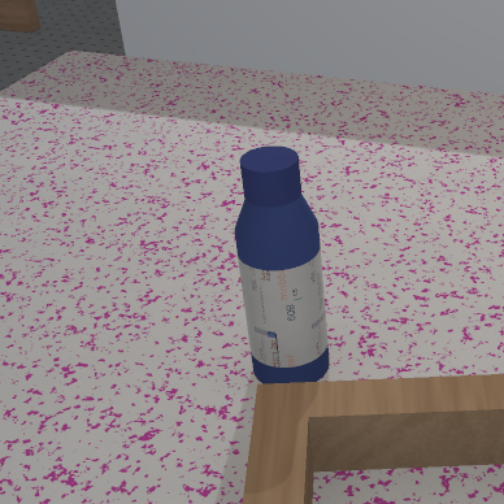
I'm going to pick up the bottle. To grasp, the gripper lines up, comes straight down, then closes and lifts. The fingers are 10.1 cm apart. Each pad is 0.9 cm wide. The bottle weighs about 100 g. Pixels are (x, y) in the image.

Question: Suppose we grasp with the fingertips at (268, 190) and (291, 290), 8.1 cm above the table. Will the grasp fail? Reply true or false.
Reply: false
